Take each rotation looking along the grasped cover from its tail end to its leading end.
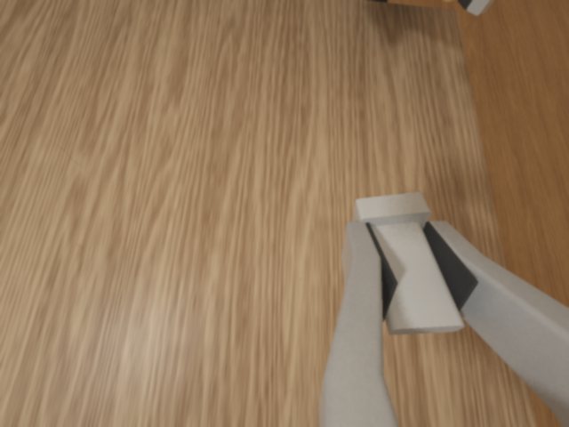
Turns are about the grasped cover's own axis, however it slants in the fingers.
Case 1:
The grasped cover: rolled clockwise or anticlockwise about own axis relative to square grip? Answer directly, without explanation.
anticlockwise

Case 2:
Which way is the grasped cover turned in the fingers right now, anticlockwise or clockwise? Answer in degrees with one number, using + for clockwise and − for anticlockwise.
-8
